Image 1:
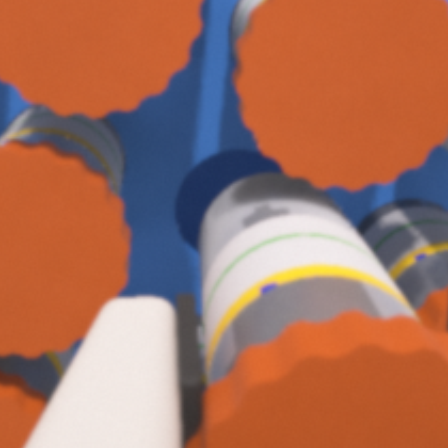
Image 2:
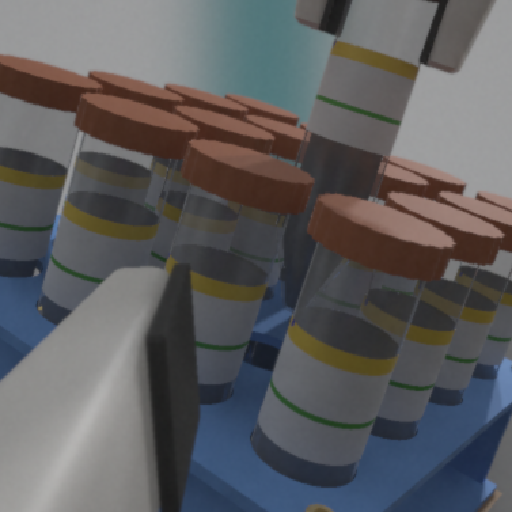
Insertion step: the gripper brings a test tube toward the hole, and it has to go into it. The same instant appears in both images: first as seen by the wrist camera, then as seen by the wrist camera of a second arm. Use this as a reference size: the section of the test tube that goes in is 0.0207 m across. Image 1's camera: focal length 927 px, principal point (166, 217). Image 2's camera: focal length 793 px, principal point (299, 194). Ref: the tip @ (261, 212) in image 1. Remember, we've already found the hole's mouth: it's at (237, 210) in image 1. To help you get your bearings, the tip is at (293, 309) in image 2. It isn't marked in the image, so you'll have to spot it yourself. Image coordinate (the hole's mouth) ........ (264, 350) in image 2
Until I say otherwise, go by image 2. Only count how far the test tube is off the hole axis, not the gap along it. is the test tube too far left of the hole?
no
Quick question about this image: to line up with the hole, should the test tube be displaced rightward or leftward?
It should be displaced leftward.
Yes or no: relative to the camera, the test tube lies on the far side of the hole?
Yes
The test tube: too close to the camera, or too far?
Too far
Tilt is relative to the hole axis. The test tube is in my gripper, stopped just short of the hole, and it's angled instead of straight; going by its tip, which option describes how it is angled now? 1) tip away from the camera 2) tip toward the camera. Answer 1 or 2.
2
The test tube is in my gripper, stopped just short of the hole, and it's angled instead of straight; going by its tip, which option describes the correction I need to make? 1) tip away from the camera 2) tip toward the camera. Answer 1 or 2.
1
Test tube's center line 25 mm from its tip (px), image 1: (278, 259)
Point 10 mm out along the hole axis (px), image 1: (242, 228)
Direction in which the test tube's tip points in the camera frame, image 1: [0.01, -0.25, 0.97]
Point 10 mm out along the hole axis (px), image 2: (277, 313)
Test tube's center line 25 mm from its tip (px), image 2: (325, 212)
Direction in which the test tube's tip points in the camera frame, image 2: [-0.30, 0.94, 0.14]
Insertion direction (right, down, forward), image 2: [-0.31, 0.93, 0.19]
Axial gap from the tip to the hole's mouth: 11.3 mm
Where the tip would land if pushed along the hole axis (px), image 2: (279, 351)
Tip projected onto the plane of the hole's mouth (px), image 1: (255, 193)
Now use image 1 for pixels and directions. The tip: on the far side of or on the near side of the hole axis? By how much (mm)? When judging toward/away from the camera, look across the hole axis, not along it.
1.9 mm to the near side
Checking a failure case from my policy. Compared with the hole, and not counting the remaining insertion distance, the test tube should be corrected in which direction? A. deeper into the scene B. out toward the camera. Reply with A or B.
A
